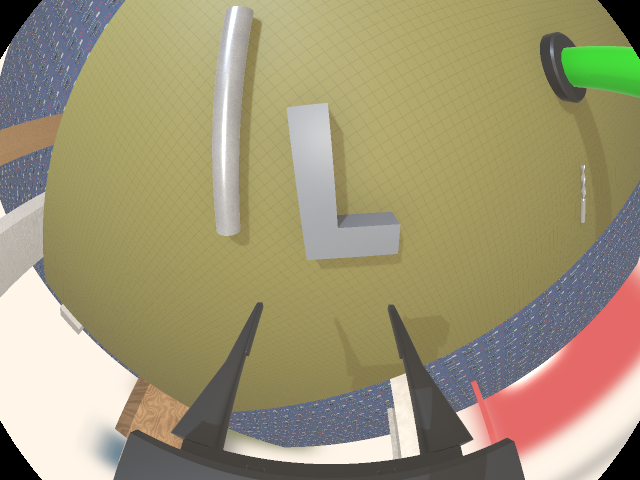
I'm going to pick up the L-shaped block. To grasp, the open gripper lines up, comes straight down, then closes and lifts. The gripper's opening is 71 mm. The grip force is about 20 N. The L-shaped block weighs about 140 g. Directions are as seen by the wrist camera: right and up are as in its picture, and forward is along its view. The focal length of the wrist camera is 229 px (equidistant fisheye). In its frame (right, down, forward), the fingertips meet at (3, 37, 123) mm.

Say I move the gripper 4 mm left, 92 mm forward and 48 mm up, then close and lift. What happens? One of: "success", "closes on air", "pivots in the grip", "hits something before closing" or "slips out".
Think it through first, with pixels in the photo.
Open fingertips: (281, 228) and (356, 229)
Their height above the table: 5 mm
Way in: a finger hits the L-shaped block at (360, 239).
Answer: hits something before closing

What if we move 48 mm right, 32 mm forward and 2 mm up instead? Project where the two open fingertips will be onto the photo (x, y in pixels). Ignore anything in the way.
(342, 290) and (435, 287)

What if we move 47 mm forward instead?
(277, 287) and (370, 289)
